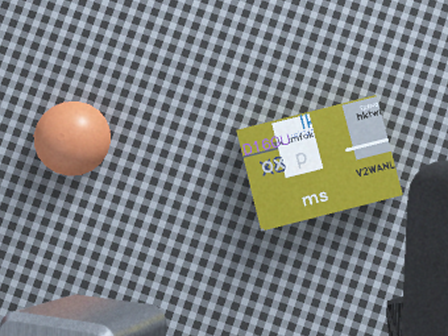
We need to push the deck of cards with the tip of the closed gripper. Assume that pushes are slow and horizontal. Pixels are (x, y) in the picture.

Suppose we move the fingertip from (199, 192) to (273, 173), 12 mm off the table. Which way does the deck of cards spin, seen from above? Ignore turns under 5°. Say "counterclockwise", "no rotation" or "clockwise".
no rotation
